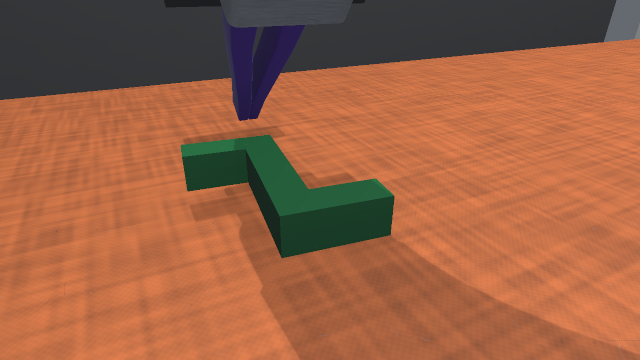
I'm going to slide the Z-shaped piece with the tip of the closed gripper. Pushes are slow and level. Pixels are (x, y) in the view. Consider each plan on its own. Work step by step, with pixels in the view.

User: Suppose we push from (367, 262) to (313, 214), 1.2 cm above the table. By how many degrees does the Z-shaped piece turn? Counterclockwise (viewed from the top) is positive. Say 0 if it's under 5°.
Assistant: Center of mass: (274, 185)
Looking along the push, its line passes 0.2 cm right of the center of mass.
That leaves almost no lever to turn it.
Answer: 0

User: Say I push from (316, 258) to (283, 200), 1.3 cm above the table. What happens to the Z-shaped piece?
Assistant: Center of mass: (274, 185)
Looking along the push, its line passes 0.1 cm left of the center of mass.
That leaves almost no lever to turn it.
Answer: It slides along with almost no turn.

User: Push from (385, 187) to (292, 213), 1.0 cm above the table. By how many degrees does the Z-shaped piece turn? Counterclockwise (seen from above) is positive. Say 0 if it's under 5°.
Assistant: Center of mass: (274, 185)
Looking along the push, its line passes 3.0 cm left of the center of mass.
Pushing on the left turns it clockwise.
Answer: -31

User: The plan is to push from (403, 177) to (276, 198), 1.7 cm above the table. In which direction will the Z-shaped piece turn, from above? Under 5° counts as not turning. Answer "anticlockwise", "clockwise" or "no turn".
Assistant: Center of mass: (274, 185)
Looking along the push, its line passes 2.5 cm left of the center of mass.
Pushing on the left turns it clockwise.
Answer: clockwise

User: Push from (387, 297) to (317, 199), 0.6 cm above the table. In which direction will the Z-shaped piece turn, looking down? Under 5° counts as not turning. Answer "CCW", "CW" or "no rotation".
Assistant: Center of mass: (274, 185)
Looking along the push, its line passes 1.9 cm right of the center of mass.
Pushing on the right turns it counterclockwise.
Answer: CCW
